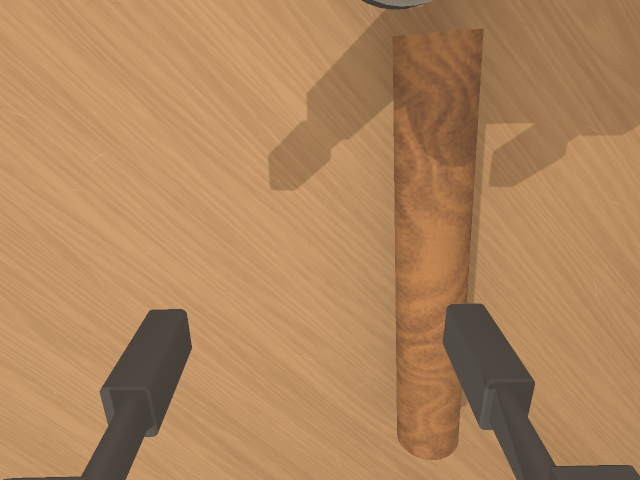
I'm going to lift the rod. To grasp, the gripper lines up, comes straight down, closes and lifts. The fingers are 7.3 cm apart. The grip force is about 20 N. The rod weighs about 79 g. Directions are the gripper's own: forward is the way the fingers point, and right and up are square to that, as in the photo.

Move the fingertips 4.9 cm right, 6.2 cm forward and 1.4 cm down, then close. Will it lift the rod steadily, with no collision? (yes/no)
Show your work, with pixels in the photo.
Open fingertips: [344, 271] and [515, 268]
Their height above the table: 1.4 cm
Way in: clear.
The fingers overlap it by 1.6 cm from their tips.
Width at the pads: 3.0 cm
Once gripped, the pads press on it head-on.
Weight: about 79 g
Center of mass: [431, 272], 0.1 cm horizontally from the middle of where it's gripped
The pads can hold that.
Answer: yes

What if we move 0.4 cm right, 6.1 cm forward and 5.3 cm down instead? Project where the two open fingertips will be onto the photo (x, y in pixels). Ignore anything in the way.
[247, 349] and [406, 346]

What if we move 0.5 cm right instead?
[206, 329] and [460, 324]

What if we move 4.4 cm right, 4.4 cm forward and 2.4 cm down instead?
[336, 314] and [519, 311]

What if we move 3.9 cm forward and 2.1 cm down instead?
[222, 317] and [411, 314]

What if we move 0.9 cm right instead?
[221, 328] and [475, 323]

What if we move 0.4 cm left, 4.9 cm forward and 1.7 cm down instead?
[214, 294] and [396, 291]

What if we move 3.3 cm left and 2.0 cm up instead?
[56, 268] and [328, 263]
